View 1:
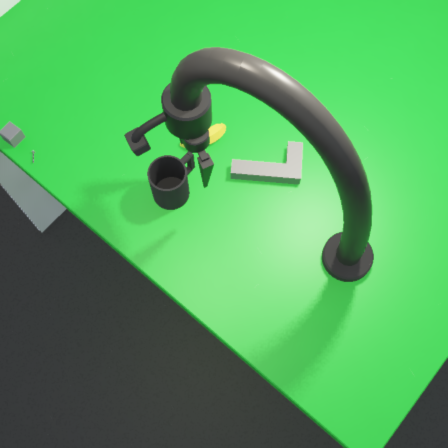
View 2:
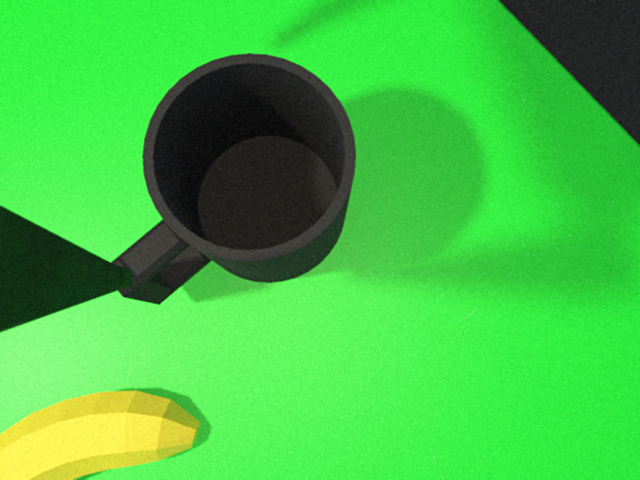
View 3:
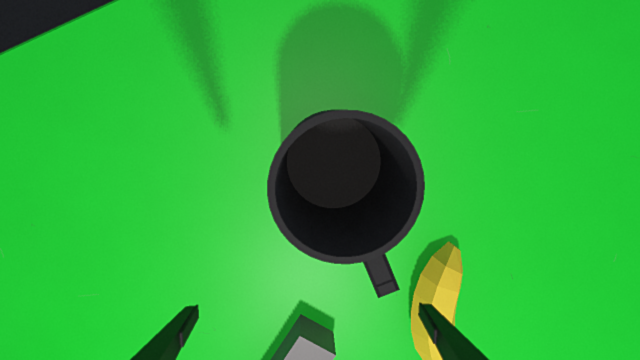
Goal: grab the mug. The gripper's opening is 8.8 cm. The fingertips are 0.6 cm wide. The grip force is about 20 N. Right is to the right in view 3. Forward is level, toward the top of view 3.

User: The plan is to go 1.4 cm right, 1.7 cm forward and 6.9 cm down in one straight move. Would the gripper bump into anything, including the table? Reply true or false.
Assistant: false
